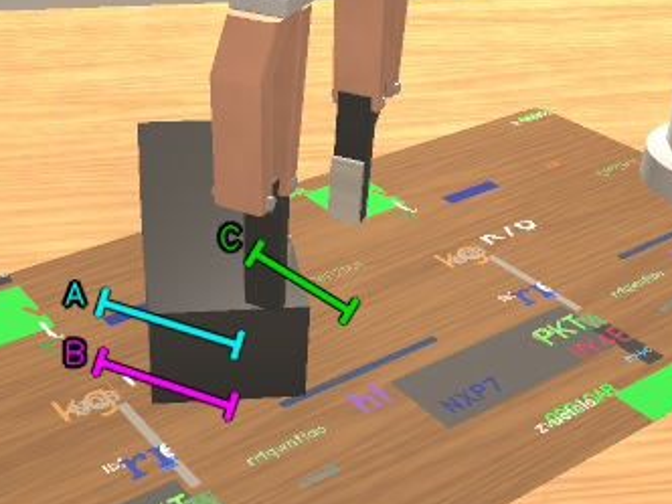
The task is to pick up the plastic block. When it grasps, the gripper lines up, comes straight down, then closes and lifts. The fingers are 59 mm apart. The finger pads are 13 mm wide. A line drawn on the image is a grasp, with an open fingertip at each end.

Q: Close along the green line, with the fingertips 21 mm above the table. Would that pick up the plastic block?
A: No.
